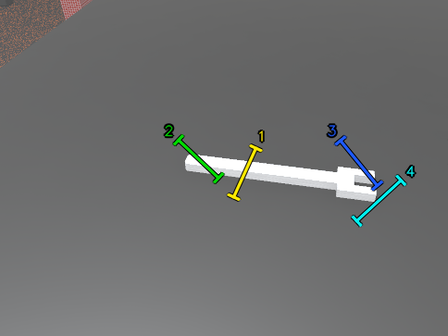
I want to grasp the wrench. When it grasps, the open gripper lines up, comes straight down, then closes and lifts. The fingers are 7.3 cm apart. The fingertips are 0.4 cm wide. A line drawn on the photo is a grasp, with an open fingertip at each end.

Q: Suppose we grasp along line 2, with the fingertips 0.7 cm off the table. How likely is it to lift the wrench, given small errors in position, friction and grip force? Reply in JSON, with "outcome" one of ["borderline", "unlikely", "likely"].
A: {"outcome": "unlikely"}
